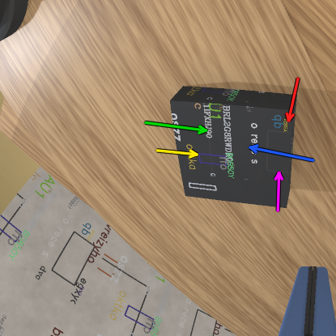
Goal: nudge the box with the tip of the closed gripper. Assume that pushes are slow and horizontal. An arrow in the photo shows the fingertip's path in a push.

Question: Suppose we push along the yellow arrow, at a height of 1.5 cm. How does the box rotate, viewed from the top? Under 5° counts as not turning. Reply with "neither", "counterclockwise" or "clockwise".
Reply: neither
